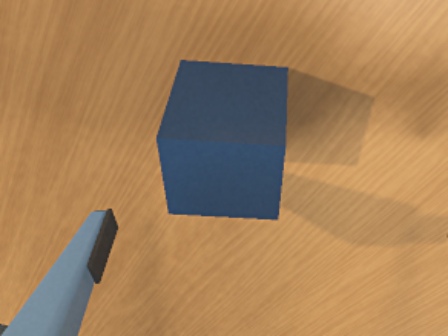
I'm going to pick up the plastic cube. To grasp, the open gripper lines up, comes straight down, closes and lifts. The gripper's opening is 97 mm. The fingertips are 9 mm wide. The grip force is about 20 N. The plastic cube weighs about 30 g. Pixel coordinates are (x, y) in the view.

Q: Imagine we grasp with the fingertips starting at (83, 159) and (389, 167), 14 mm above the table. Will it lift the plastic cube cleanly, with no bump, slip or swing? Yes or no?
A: Yes
